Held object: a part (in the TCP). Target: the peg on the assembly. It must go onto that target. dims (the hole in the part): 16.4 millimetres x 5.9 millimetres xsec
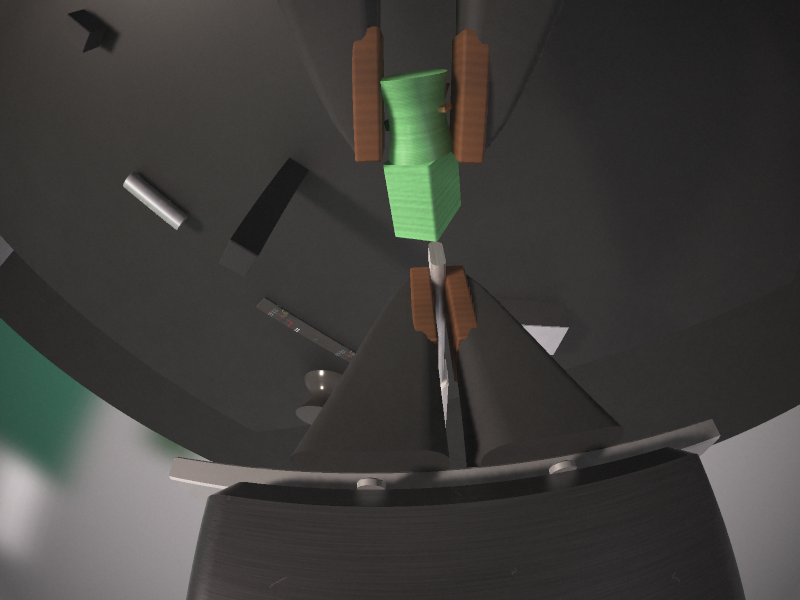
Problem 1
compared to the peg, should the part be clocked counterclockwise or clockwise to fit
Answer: counterclockwise
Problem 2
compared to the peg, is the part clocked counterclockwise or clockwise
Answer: clockwise
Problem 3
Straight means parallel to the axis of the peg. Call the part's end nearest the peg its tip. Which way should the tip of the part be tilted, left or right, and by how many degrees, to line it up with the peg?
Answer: Left, 4.0 degrees
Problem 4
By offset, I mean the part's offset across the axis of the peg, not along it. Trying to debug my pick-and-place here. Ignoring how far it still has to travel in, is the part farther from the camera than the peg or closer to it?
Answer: Closer
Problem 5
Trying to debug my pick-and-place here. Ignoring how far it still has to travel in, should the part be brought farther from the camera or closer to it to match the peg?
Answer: Farther
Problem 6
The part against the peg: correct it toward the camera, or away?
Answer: away
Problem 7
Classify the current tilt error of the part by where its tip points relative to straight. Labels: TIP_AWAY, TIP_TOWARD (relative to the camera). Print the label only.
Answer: TIP_AWAY
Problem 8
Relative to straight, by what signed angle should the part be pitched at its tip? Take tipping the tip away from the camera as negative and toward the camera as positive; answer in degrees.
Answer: +3.4°
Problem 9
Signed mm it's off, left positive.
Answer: 1.8 mm
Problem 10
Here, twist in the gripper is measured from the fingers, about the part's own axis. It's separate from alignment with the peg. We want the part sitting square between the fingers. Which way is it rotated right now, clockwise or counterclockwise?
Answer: Right now it's rotated clockwise, by 24.7°.
